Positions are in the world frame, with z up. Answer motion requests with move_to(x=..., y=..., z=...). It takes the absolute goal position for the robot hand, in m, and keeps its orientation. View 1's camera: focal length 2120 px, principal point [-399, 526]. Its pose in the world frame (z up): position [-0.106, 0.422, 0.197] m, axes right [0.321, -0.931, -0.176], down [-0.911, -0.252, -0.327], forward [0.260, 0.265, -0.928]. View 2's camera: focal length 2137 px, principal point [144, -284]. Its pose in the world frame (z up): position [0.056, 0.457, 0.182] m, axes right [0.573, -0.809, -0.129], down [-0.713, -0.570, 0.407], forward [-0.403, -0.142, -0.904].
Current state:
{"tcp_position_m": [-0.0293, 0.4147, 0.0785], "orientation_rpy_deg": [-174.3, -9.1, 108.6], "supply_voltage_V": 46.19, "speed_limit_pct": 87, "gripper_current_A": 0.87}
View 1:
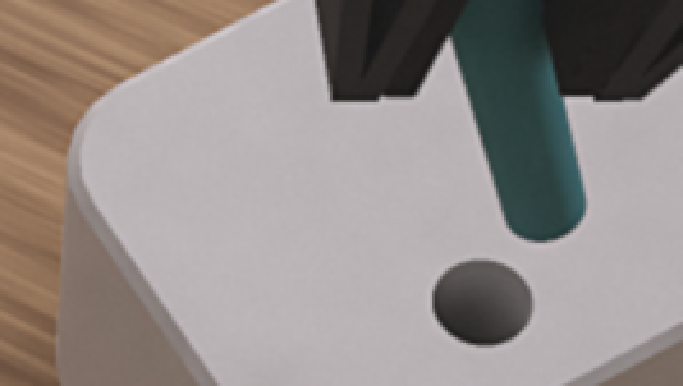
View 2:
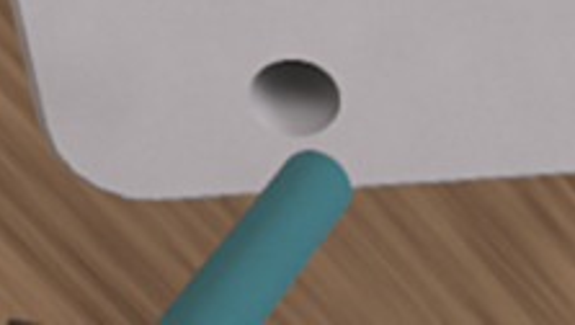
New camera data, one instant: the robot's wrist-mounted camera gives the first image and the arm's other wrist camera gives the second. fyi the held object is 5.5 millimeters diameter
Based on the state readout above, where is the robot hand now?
[-0.0293, 0.4147, 0.0785]
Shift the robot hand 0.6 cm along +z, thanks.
move_to(x=-0.0293, y=0.4147, z=0.0845)
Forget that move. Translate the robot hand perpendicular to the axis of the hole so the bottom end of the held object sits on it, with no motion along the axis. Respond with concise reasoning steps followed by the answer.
Now at [-0.0293, 0.4147, 0.0785]
Move by [-0.0021, 0.0014, 0.0000]
x: -0.0293 - 0.0021 = -0.0314
y: 0.4147 + 0.0014 = 0.4161
z: 0.0785 + 0.0000 = 0.0785
=> move_to(x=-0.0314, y=0.4161, z=0.0785)
